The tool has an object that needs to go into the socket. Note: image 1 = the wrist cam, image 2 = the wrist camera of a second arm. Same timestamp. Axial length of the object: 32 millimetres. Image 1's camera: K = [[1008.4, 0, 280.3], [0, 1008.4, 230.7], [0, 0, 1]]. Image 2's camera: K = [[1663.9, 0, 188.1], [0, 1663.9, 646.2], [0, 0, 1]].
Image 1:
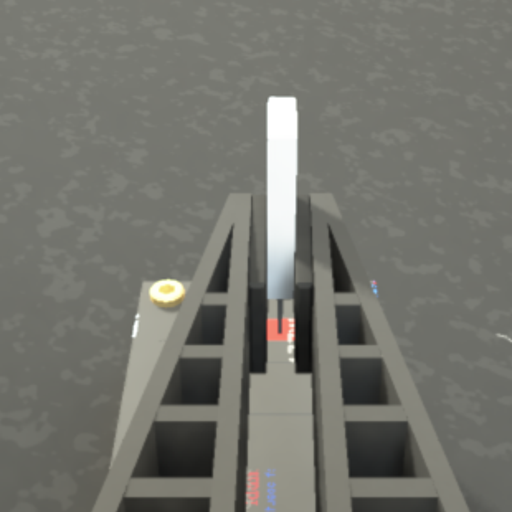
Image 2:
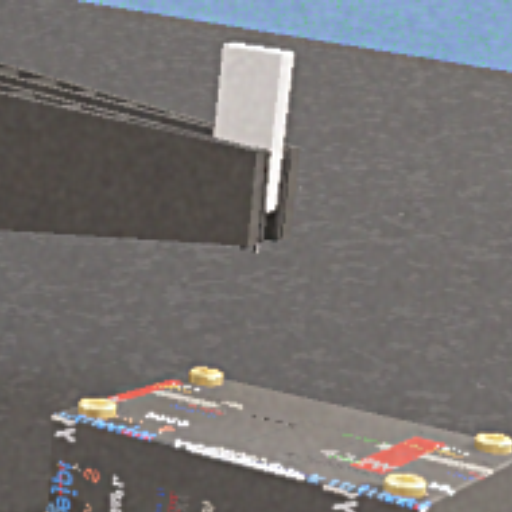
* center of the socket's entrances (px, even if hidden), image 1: (237,431)
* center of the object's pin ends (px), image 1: (279,316)
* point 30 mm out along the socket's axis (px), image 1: (232,289)
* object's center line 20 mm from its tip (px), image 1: (281,197)
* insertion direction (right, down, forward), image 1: [0.00, 0.82, 0.57]
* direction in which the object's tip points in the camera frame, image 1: [-0.01, 0.84, 0.55]
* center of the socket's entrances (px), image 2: (271,420)
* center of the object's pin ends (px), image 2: (236,247)
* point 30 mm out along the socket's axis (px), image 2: (289,250)
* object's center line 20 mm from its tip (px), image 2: (249,125)
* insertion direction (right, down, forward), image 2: [-0.08, 0.92, 0.38]
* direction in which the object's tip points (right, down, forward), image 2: [-0.10, 0.91, 0.40]
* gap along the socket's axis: 30.1 mm
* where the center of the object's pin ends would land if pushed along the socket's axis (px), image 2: (220,419)
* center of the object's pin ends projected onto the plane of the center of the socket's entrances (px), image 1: (279,460)
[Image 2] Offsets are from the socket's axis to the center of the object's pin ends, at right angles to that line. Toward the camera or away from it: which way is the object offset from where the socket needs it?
Toward
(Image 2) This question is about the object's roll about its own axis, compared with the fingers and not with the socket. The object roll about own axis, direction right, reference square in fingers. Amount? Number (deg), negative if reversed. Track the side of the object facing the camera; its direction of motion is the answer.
0
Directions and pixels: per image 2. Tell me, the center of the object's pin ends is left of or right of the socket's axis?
left
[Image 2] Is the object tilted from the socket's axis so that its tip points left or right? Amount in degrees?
1° left
